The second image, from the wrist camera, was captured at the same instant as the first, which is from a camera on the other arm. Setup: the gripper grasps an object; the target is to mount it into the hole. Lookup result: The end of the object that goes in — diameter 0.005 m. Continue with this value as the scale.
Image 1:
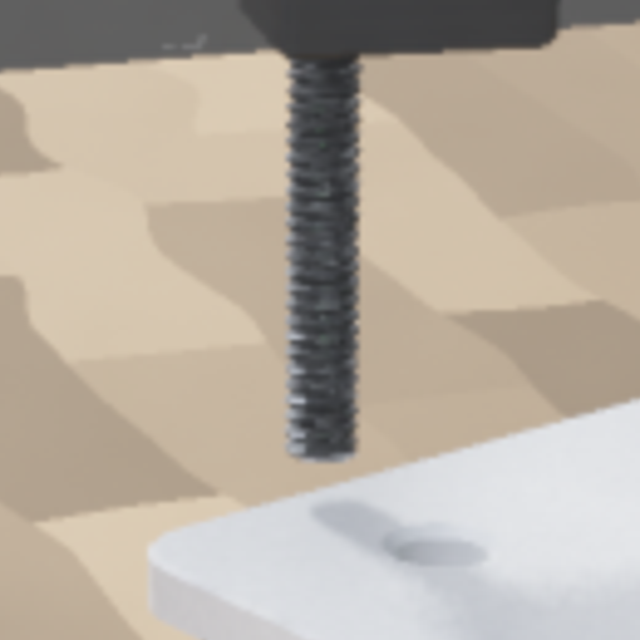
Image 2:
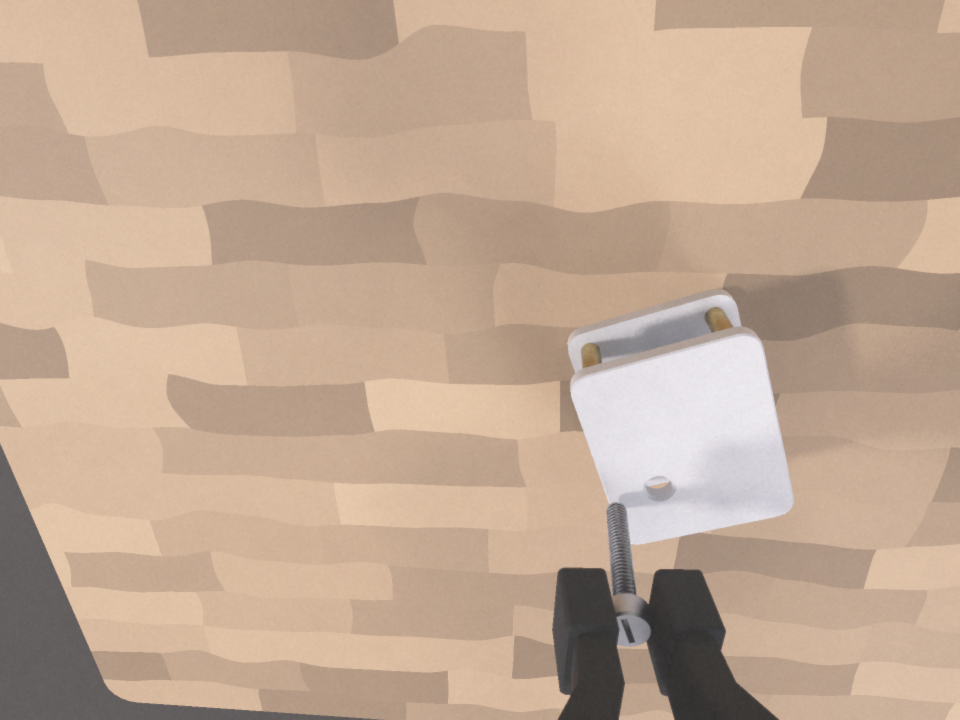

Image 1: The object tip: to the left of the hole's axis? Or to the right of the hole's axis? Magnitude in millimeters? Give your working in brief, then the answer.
Tip at (321, 453), hole at (441, 544)
Gap along the axis ≈ 3.2 mm
Pushed straight in, it lands at (321, 498)
Its miss has a component of 120.4 px to the left
Scale that way ≈ 15.21 px/mm
Offset = 120.4 / 15.21 = 7.9 mm
Answer: 7.9 mm left
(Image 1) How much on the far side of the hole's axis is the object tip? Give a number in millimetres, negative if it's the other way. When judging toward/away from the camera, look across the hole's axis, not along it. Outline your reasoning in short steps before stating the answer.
Image 1: tip at (321, 453), hole at (441, 544)
Image 2: tip at (616, 509), hole at (659, 488)
Let g be the gap along the axis, d the offset away from image 1's camera, and s the offset to the right in image 1
s ≈ -7.9 mm
In image 1 it looks 5.8 mm out along the axis: 0.93 g + 0.36 d = 5.8
In image 2 it looks -11.1 mm across the axis (right is positive): -0.79 d + 0.61 s = -11.1
Solving: g = 3.2 mm, d = 8.0 mm
Answer: 8.0
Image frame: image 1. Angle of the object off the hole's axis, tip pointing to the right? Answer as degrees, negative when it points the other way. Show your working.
Tip at (321, 453)
20 mm back along its center line: (323, 153)
If it were straight, that would be at (320, 156)
The difference has a component of 3.4 px to the right
At about 15.66 px/mm, that's 3.4 / 15.66 = 0.2 mm
Its rear end leans asin(0.2 / 20) = 1° that way, so its tip points to the left
Answer: -1
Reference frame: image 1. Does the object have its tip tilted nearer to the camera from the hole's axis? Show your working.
If it were straight, the object would be seen about 70° from end-on
It's seen about 72° from end-on
Its rear end leans 72 - 70 = 2° further from the camera, so its tip points nearer to the camera
Answer: Yes
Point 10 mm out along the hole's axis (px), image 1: (443, 398)
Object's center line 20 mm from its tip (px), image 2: (622, 568)
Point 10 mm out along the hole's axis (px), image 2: (665, 515)
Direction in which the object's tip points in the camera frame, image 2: [0.13, -0.44, 0.89]
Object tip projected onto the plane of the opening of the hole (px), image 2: (615, 501)
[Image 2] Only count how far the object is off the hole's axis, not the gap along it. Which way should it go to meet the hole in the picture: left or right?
Right
